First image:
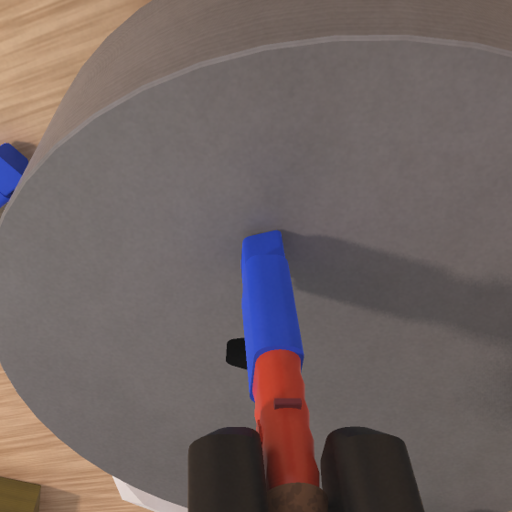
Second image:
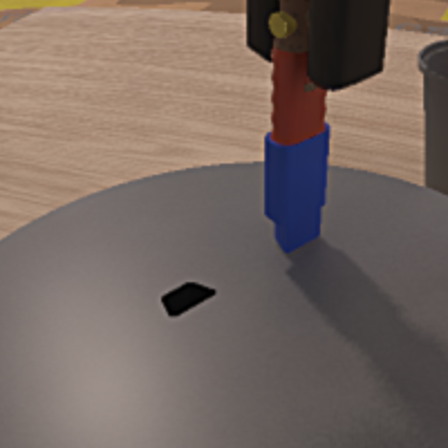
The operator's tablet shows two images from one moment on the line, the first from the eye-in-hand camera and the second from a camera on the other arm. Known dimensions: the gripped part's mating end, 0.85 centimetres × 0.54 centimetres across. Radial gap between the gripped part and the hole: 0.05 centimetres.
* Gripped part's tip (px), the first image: (259, 251)
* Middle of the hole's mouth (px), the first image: (245, 353)
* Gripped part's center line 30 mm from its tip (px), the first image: (283, 432)
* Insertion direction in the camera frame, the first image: [0.11, -0.67, 0.74]
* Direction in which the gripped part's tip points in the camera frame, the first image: [0.00, -0.67, 0.74]
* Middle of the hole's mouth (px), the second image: (185, 297)
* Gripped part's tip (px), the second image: (294, 238)
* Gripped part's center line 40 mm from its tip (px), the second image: (302, 32)
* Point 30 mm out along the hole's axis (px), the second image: (157, 134)
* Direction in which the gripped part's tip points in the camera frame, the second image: [-0.04, 0.69, 0.72]
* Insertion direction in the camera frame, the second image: [0.04, 0.75, 0.66]
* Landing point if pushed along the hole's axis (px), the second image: (294, 240)
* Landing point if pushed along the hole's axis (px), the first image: (260, 249)

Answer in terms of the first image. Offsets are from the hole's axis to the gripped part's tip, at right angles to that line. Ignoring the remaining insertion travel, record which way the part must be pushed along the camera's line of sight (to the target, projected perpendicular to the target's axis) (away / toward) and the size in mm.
Away, 24 mm

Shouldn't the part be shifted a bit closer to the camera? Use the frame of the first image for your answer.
No

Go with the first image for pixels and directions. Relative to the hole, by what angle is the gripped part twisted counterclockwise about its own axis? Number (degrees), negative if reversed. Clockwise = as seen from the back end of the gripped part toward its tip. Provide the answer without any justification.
0

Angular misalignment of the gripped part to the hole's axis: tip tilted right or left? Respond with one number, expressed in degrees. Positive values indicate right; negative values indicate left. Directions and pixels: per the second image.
-4

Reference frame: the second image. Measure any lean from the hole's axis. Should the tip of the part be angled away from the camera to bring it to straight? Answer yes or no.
no

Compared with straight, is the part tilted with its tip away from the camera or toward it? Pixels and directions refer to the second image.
It's tilted with its tip away from the camera.
